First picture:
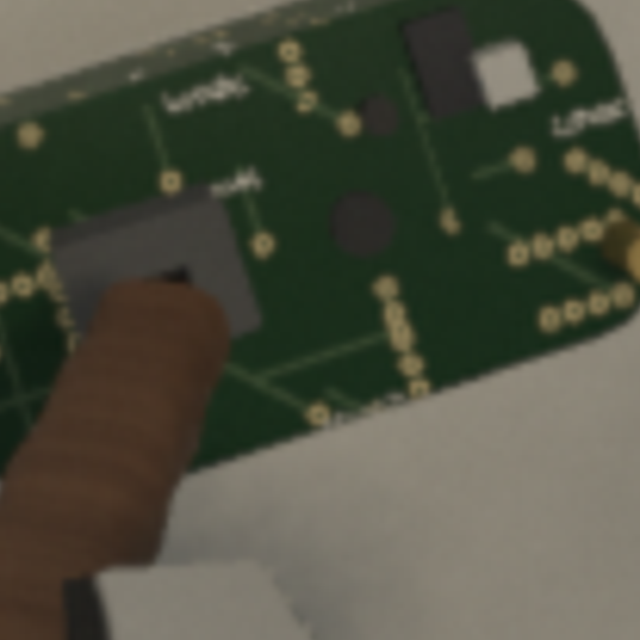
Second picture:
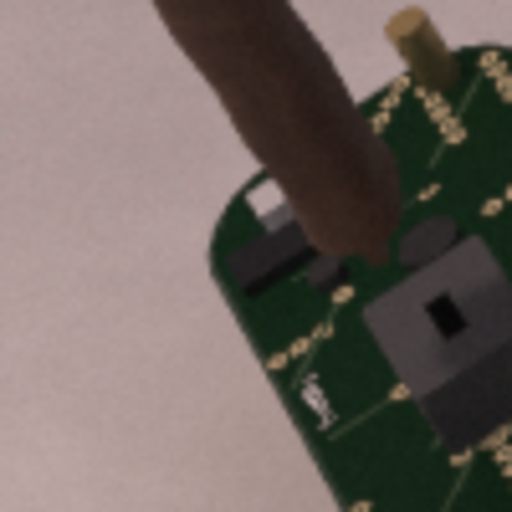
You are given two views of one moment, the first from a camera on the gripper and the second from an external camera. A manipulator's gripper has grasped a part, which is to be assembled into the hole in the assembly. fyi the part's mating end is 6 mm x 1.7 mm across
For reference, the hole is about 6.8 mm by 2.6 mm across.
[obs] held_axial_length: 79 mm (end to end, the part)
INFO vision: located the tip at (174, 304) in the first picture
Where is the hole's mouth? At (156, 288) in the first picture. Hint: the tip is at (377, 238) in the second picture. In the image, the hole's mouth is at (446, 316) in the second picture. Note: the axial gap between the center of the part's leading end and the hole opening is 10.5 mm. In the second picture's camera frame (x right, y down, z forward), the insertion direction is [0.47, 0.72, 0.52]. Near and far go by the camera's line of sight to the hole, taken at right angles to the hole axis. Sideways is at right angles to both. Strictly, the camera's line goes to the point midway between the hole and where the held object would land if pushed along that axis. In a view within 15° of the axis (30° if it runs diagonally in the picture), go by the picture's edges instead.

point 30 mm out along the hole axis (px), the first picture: (204, 387)
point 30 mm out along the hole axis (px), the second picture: (283, 77)
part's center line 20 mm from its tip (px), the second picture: (297, 115)
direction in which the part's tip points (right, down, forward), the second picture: [0.34, 0.55, 0.76]
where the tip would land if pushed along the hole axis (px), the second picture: (433, 319)
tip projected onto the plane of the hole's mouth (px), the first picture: (159, 275)
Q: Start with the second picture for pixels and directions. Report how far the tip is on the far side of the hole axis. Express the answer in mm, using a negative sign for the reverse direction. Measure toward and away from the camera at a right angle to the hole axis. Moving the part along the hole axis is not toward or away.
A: 0.7
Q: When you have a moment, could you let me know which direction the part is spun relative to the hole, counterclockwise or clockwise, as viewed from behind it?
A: Clockwise
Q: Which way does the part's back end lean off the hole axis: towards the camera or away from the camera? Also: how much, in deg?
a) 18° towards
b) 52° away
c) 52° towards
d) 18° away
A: a
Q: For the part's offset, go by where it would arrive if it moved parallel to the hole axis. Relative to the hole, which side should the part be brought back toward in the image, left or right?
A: Right
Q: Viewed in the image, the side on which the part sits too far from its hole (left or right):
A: Left
